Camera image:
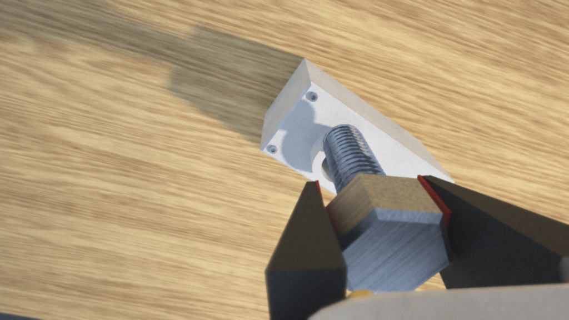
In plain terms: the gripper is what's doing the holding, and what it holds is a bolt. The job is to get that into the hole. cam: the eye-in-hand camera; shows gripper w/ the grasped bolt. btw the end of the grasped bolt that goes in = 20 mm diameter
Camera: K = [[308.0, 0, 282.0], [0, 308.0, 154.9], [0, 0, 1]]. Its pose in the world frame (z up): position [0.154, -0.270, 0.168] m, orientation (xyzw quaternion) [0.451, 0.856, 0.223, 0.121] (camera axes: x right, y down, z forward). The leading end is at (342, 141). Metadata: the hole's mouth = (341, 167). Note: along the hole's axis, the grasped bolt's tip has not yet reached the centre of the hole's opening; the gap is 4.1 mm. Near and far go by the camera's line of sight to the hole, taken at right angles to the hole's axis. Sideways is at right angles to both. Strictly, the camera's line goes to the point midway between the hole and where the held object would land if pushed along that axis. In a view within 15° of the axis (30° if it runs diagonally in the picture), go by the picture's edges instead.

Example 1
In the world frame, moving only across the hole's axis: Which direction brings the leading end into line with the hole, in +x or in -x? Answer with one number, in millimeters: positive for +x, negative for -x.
+13.1
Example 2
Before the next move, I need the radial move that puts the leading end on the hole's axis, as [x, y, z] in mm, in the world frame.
[13.1, 10.8, 0.0]
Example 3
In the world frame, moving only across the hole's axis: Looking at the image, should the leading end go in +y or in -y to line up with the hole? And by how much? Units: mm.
+y, 10.8 mm
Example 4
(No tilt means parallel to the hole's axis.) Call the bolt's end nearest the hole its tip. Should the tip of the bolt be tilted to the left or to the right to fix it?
The tip should be tilted to the right.
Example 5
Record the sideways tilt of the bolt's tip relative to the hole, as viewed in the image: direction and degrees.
Left, 2°
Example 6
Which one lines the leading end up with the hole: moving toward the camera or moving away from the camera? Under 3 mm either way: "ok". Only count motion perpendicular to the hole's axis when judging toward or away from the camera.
away
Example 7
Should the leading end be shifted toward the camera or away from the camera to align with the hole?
away
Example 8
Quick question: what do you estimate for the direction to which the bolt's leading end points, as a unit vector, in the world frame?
[0.03, -0.01, -1.00]
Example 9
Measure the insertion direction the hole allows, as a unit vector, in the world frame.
[0.00, 0.00, -1.00]
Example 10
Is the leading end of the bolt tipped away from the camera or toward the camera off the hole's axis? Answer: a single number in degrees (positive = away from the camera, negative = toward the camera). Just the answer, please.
+1
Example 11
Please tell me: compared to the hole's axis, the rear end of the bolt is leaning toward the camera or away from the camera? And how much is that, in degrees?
toward, 1°
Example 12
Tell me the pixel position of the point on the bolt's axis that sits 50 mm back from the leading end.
(370, 205)
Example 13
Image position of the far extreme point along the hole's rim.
(346, 182)
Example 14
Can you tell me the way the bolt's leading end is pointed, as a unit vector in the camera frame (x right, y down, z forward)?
[-0.02, -0.47, 0.88]
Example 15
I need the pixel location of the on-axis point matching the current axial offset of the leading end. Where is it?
(342, 171)
